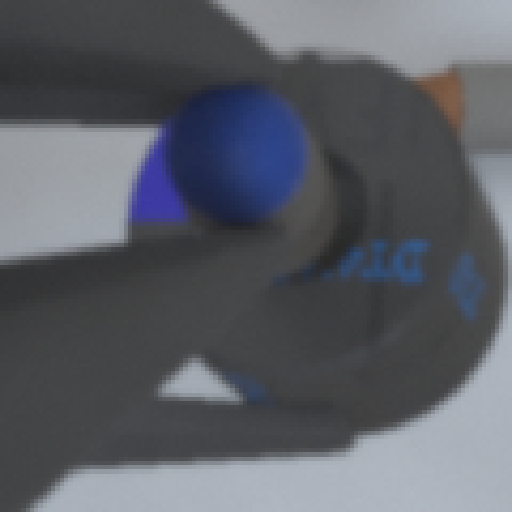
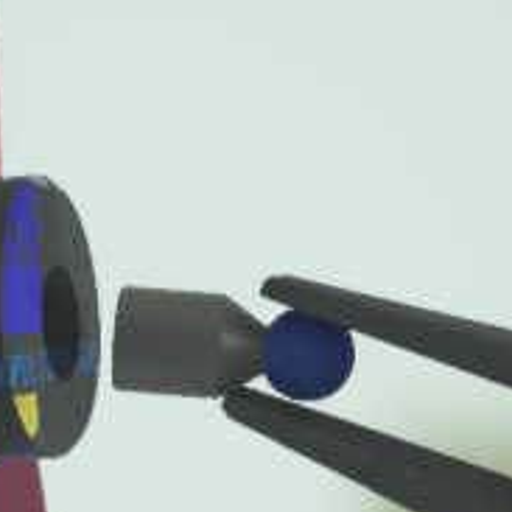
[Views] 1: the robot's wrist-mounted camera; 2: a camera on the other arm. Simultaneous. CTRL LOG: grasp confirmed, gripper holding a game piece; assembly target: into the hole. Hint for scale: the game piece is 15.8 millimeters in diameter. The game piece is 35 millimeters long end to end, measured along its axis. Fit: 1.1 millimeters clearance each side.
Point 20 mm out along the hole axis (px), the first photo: [246, 149]
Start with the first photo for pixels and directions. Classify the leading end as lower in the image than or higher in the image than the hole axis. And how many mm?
Lower, 2.8 mm
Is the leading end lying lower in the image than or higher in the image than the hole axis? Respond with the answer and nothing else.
Lower
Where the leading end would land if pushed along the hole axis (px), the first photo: [289, 235]
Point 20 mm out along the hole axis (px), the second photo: [190, 314]
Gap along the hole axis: 8.8 mm
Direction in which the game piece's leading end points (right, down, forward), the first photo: [-0.02, 0.20, 0.98]
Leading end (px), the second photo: [117, 337]
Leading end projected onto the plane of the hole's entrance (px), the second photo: [62, 341]
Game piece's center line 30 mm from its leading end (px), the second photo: [319, 355]
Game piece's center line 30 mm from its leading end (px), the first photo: [233, 148]
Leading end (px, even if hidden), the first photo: [269, 209]
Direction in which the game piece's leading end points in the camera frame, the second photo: [-0.99, -0.09, 0.07]
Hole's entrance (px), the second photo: [61, 322]
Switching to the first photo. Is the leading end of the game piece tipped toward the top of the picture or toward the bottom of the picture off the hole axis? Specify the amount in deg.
Up, 9.2°
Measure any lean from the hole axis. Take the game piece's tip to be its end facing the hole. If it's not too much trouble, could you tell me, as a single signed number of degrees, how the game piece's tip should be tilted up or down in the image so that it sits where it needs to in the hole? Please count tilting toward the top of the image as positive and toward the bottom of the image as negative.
-9.2°
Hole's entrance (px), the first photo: [295, 213]
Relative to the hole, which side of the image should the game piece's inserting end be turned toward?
Right
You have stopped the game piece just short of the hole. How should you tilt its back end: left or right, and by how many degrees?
Left, 9.9°
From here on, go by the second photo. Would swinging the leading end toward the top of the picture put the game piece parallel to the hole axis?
No
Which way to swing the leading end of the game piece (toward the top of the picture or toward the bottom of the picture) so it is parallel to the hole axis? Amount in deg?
Down, 8.4°
